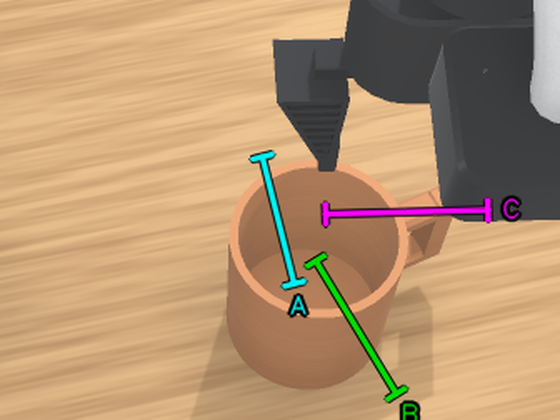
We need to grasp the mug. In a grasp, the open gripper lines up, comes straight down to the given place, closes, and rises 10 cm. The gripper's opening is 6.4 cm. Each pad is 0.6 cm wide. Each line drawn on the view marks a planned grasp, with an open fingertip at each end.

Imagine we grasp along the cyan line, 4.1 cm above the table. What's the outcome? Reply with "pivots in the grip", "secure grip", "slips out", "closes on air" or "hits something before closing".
secure grip
